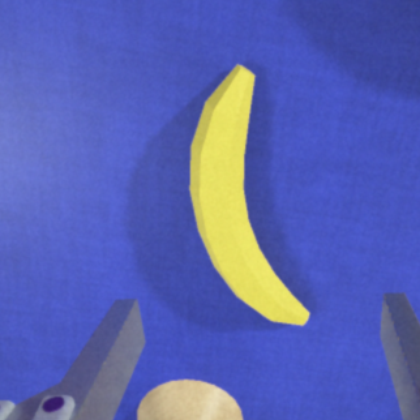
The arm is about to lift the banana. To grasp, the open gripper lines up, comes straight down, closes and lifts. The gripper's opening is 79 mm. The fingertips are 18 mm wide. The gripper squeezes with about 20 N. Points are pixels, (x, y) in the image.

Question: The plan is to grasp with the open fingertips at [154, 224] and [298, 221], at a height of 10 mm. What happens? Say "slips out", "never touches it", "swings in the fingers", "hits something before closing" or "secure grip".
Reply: secure grip
